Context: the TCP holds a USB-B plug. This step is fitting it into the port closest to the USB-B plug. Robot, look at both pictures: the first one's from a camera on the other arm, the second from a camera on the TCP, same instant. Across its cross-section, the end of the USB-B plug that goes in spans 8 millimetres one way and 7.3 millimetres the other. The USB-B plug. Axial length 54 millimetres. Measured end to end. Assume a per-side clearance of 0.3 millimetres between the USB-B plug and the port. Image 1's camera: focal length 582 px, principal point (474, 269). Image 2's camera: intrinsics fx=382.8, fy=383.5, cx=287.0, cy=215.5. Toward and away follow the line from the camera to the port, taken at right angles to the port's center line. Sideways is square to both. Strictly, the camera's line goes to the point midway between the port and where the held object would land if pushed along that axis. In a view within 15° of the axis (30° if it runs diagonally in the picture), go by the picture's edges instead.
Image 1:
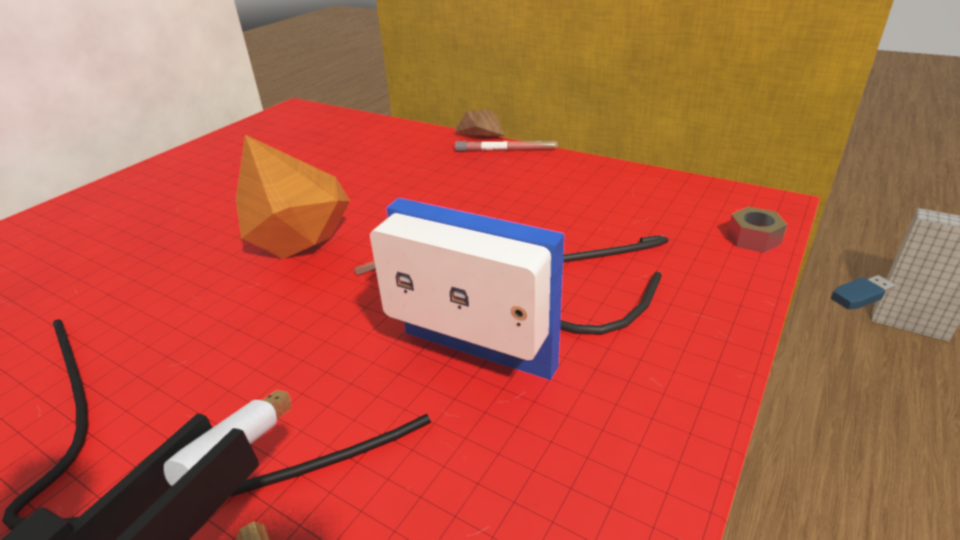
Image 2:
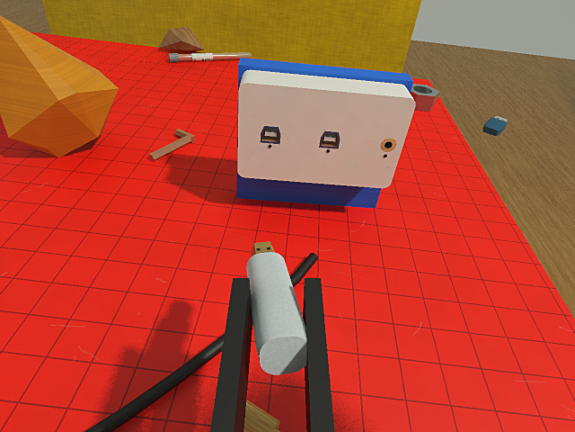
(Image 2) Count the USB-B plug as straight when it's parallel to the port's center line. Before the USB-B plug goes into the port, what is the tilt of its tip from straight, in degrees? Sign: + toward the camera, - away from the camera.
-19°
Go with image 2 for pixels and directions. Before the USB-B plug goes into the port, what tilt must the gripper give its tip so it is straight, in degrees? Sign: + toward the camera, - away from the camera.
+19°
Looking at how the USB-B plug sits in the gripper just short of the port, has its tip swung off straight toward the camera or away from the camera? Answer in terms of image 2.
Its tip has swung 19° away from the camera.
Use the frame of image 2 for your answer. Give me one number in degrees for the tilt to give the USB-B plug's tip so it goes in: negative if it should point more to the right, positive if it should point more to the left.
-7°
